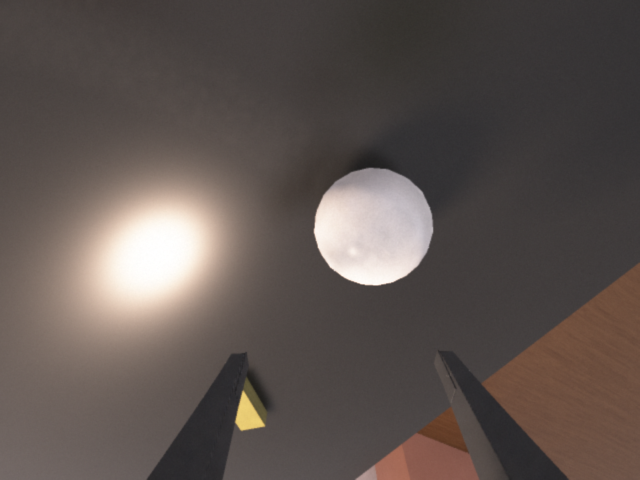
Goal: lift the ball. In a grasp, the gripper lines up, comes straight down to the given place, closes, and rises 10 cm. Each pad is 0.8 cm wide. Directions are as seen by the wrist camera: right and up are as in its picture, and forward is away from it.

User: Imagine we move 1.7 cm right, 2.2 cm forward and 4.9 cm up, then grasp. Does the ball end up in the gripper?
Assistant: Yes.

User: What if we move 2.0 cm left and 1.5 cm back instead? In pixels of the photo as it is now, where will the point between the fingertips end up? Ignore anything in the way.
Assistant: (291, 373)

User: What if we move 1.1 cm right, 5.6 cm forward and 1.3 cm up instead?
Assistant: (353, 300)

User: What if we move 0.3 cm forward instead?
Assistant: (341, 354)

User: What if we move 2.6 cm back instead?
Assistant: (347, 387)
